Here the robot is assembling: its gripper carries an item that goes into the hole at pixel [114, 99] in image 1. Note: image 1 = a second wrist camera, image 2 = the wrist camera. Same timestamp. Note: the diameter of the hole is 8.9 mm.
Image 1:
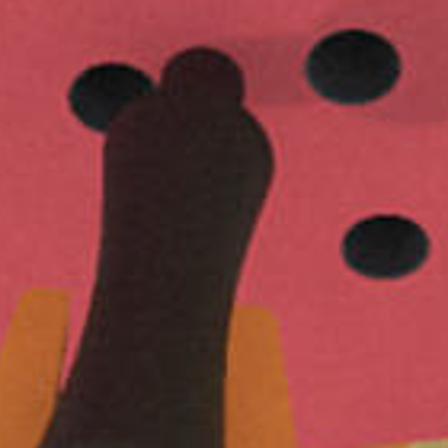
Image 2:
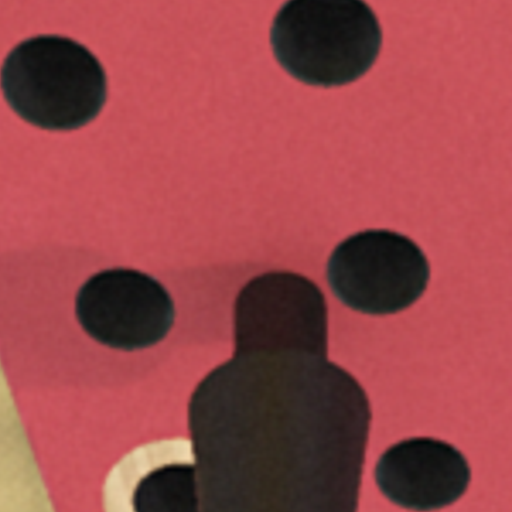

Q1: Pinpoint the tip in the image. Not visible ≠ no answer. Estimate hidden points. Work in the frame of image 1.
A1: [202, 82]

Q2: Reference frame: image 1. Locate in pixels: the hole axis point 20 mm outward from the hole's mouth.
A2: [99, 228]

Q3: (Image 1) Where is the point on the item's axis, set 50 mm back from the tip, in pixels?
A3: [145, 392]

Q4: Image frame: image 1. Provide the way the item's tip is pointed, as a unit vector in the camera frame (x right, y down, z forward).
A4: [0.13, -0.57, 0.81]

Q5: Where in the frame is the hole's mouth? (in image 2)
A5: [377, 272]

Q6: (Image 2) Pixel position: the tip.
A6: [280, 304]

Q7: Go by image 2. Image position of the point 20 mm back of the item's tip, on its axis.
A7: [278, 456]

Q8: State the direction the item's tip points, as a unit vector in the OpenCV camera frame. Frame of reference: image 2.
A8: [0.02, -0.74, 0.68]

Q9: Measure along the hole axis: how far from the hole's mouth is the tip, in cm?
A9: 0.1 cm

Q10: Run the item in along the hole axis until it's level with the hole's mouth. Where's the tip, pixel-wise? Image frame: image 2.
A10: [281, 298]

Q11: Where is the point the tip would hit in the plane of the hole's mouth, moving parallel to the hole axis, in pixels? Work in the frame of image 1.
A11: [203, 77]

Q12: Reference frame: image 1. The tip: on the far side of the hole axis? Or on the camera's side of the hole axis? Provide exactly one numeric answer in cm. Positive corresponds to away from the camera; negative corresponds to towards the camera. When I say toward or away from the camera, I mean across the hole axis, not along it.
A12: -0.4

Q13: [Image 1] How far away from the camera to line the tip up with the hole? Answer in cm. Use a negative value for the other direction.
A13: 0.4

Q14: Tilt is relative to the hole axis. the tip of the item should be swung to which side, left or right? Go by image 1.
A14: left

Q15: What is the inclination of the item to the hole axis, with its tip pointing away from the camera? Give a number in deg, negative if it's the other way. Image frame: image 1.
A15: 7

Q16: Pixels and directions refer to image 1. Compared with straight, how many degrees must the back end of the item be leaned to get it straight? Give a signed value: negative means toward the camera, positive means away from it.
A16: +7°

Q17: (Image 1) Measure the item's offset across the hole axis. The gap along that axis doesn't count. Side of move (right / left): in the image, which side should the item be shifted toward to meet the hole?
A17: Left

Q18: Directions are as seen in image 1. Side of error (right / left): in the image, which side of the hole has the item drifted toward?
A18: Right

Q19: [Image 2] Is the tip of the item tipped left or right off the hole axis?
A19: left
